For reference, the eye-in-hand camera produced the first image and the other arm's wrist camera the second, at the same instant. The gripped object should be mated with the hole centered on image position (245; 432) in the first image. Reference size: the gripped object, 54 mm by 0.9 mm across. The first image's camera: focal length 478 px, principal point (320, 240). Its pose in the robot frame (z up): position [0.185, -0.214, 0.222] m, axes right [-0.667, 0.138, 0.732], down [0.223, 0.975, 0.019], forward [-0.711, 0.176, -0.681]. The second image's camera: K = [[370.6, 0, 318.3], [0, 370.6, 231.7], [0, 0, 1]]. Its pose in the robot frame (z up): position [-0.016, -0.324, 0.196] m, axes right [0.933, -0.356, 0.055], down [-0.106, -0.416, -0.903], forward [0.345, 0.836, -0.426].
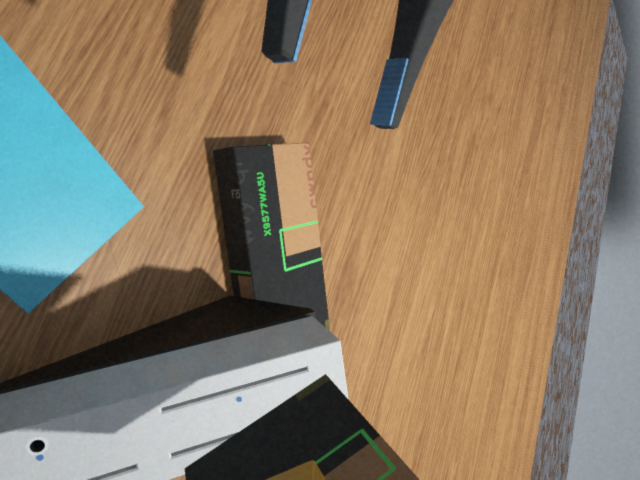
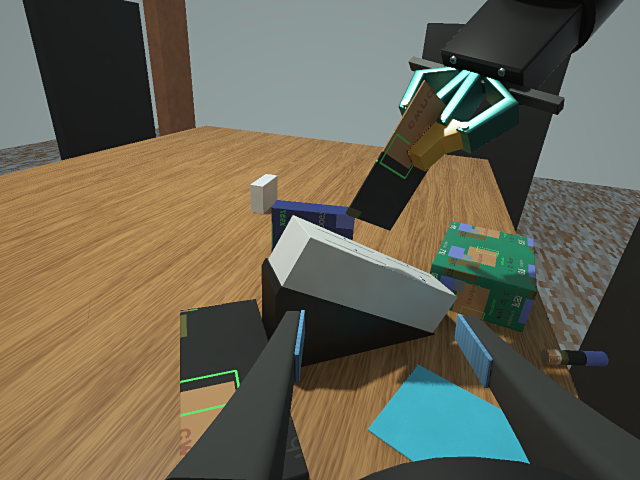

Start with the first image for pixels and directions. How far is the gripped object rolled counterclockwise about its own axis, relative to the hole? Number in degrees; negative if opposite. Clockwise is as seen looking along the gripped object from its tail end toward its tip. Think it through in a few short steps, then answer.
Across its tip, its midline runs from (188, 466) to (322, 376)
Matched to the hole, that would run from (179, 444) to (329, 397)
So it's rolled about 19° counterclockwise
=> +19
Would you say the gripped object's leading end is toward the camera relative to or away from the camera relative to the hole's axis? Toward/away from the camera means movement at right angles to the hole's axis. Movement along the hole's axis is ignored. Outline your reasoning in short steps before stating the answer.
The first image: tip at (258, 419), hole at (245, 432)
The second image: tip at (369, 223), hole at (346, 241)
Let g be the gap along the axis, d the offset away from the first image's camera, and s the offset to the right in the first image
s ≈ 5.7 mm
In the first image it looks -1.9 mm out along the axis: 0.51 g + 0.86 d - 0.02 s = -1.9
In the second image it looks 17.7 mm out along the axis: 0.98 g + 0.14 d - 0.14 s = 17.7
Solving: g = 20.9 mm, d = -14.5 mm
=> Toward
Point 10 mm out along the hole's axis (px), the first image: (250, 446)
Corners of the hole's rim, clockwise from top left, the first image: (173, 453), (310, 410), (311, 413), (174, 457)
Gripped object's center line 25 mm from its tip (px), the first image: (276, 461)
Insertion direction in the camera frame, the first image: [-0.33, -0.12, 0.94]
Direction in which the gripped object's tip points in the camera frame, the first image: [-0.33, -0.12, 0.94]
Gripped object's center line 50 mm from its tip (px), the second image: (410, 155)
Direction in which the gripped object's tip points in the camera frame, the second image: [-0.49, 0.85, 0.21]
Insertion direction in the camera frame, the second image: [-0.49, 0.85, 0.21]
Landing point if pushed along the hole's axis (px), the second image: (353, 249)
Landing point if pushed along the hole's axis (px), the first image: (246, 393)
